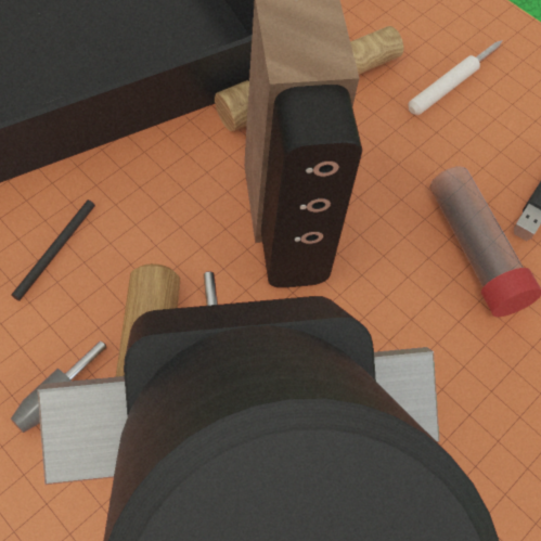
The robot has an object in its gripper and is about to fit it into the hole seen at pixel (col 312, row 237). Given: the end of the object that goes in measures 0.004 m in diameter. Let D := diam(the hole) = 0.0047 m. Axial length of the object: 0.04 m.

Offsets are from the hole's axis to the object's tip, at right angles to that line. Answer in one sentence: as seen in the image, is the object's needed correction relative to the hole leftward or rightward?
Its needed correction is rightward.
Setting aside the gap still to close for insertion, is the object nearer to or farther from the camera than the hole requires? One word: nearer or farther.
farther
